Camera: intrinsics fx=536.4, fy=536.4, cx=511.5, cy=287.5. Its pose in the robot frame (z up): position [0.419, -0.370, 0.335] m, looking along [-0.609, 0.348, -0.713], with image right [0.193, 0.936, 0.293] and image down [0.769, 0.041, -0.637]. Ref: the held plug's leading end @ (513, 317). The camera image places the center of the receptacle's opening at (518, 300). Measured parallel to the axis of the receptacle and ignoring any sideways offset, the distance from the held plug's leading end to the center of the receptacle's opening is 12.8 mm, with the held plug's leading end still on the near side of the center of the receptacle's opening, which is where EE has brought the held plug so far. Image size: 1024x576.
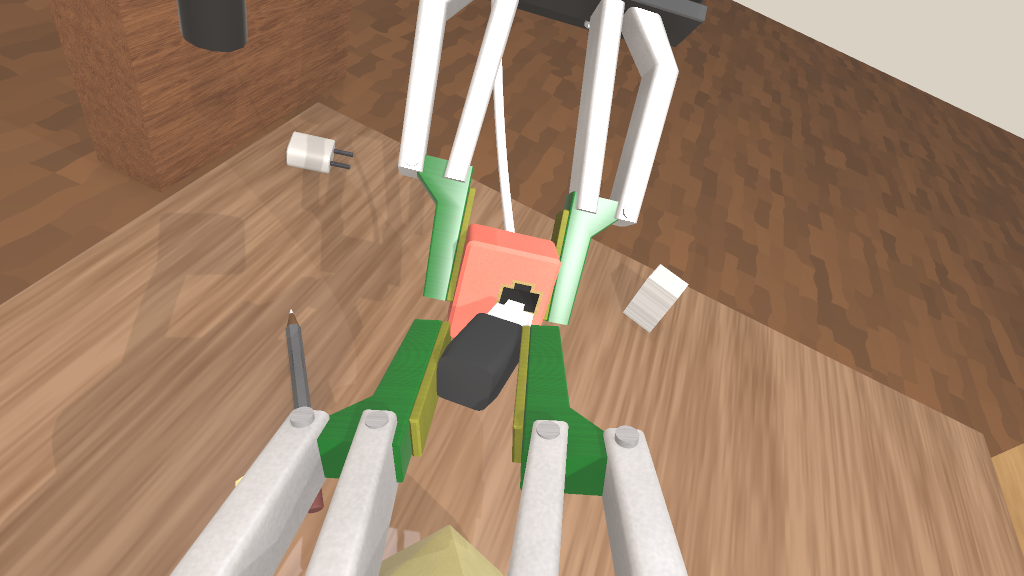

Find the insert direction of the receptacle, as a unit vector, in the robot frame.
[-0.90, 0.24, -0.36]
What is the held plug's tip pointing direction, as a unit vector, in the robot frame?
[-0.74, 0.57, -0.35]
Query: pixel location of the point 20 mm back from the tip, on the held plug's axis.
(491, 345)
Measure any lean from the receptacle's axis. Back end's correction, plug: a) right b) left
a
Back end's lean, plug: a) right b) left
b
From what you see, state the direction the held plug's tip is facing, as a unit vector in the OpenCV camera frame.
[0.29, -0.33, 0.90]
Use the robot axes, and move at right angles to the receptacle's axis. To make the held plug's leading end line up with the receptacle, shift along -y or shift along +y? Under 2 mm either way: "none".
+y
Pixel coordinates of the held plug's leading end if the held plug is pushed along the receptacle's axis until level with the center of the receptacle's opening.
(511, 297)
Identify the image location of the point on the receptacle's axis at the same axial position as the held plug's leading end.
(521, 319)
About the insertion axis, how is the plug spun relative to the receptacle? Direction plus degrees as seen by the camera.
CCW 4°
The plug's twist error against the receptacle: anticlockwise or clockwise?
The twist error is anticlockwise.
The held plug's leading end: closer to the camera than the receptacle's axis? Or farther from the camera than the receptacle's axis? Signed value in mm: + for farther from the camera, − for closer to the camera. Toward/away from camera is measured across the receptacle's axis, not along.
-1.1
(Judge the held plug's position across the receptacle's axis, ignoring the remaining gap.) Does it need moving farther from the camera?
Yes.
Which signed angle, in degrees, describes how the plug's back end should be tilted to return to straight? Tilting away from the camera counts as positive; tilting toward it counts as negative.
+9°
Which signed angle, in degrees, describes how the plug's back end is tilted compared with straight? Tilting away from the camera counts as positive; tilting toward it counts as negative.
-9°
